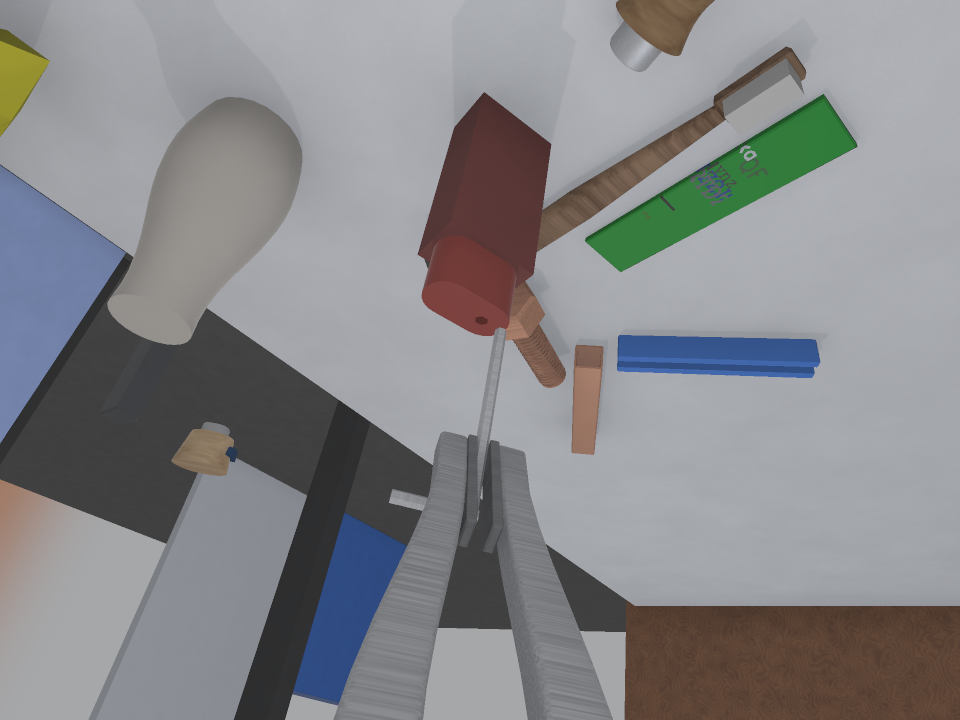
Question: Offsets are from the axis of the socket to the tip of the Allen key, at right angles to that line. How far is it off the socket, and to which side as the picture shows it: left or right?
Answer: 6 mm to the right

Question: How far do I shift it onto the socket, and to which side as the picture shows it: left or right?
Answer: 6 mm to the left

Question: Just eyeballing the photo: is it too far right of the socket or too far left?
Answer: It's too far right.

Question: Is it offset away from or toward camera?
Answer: Toward

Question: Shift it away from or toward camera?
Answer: Away
